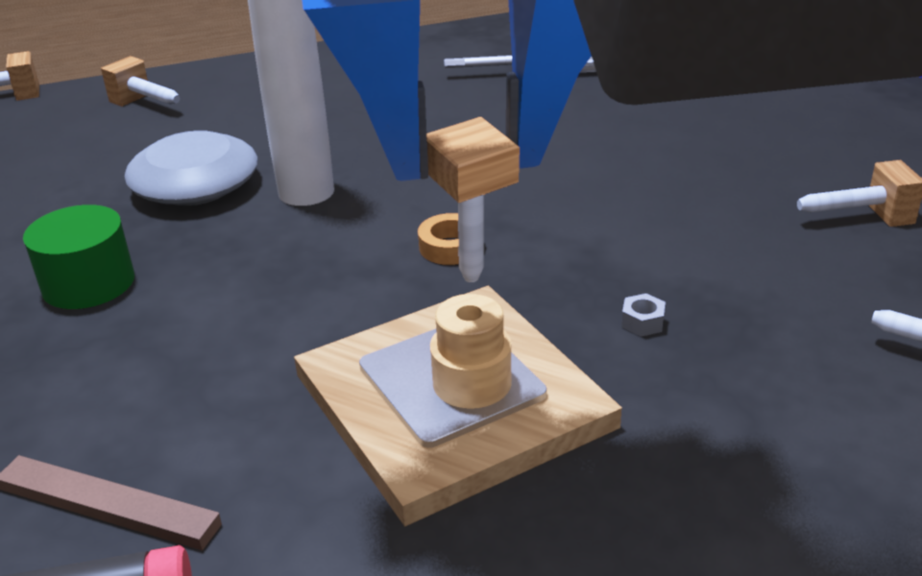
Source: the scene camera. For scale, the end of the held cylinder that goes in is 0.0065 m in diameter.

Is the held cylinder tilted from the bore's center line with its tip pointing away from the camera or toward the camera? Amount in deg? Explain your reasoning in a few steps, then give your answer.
Tip at (471, 278)
30 mm back along its center line: (470, 184)
If it were straight, that would be at (467, 180)
The difference has a component of 4.3 px toward the camera
At about 1.93 px/mm, that's 4.3 / 1.93 = 2.2 mm
Its top leans asin(2.2 / 30) = 4° that way, so its tip points away from the camera
Answer: Away, 4 deg
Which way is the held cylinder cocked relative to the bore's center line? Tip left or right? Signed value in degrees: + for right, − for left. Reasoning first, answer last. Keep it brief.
Tip at (471, 278)
30 mm back along its center line: (470, 184)
If it were straight, that would be at (467, 180)
The difference has a component of 2.6 px right
At about 3.97 px/mm, that's 2.6 / 3.97 = 0.7 mm
Its top leans asin(0.7 / 30) = 1° that way, so its tip points left
Answer: -1
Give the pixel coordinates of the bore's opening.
(469, 313)
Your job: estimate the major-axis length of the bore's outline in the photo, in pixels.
27 px
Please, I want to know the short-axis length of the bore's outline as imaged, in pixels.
16 px
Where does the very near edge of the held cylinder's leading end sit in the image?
(471, 282)
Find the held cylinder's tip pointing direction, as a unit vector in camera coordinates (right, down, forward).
[0.01, 0.78, 0.63]
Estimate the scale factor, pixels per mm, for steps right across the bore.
3.6
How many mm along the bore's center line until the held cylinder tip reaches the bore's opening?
10.9 mm
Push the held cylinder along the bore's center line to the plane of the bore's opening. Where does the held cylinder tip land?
(472, 310)
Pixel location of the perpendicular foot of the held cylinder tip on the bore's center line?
(468, 280)
